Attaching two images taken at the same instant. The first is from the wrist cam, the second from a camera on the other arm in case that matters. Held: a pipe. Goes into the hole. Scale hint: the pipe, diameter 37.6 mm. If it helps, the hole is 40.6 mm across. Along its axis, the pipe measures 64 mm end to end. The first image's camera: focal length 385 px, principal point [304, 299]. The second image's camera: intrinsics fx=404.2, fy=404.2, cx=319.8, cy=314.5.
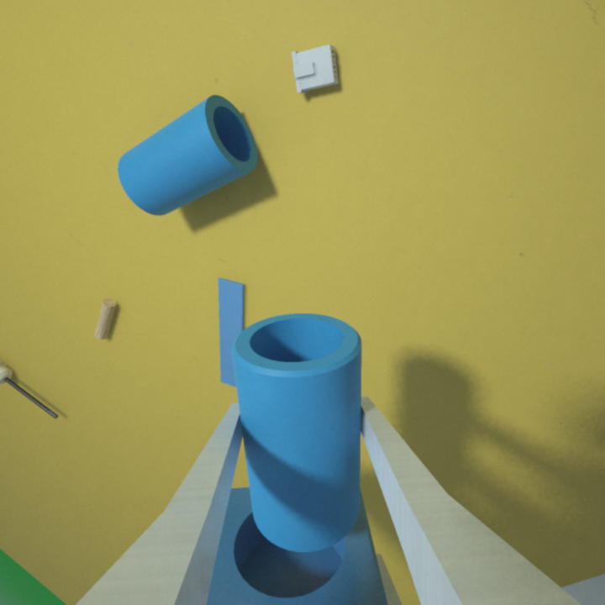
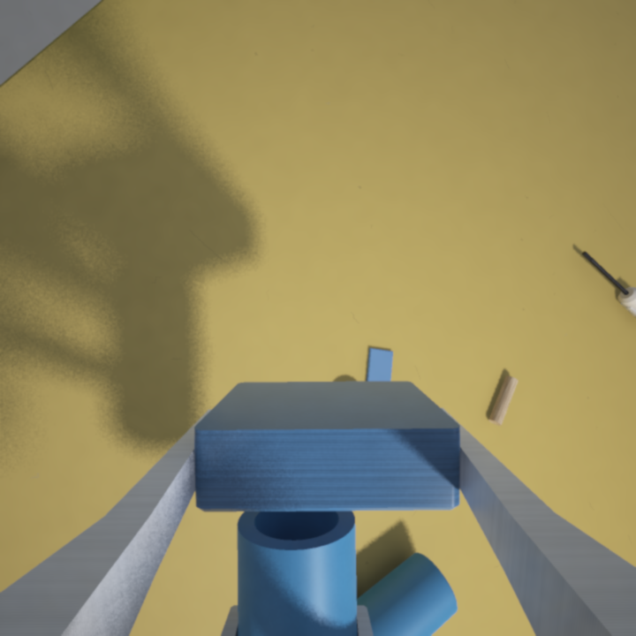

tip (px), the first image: [305, 499]
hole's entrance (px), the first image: [289, 540]
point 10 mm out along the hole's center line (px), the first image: [288, 518]
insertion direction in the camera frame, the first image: [0.04, 0.95, 0.30]
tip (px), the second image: [296, 518]
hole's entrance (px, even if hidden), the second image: [316, 464]
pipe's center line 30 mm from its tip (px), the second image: [297, 613]
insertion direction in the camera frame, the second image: [-0.01, -1.00, -0.03]
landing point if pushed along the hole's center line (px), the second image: [296, 464]
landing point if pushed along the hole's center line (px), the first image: [307, 538]

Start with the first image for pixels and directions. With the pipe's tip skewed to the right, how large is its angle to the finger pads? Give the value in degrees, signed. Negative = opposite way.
1

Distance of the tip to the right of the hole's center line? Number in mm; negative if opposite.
7

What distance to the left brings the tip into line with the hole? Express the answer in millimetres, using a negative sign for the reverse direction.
7

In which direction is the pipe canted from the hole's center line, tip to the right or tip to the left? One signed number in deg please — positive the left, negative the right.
0

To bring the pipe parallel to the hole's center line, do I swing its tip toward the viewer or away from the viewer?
toward

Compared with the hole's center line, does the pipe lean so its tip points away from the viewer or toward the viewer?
away
